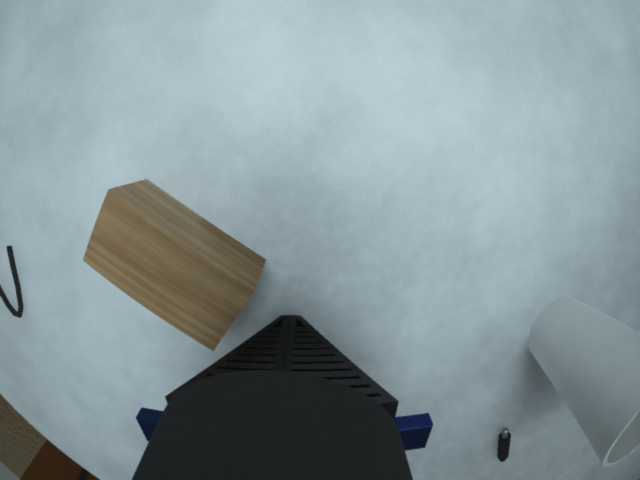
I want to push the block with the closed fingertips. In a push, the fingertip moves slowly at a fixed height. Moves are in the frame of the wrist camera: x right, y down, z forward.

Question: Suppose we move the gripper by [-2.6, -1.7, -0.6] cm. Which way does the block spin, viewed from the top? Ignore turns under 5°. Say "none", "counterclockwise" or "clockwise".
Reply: none
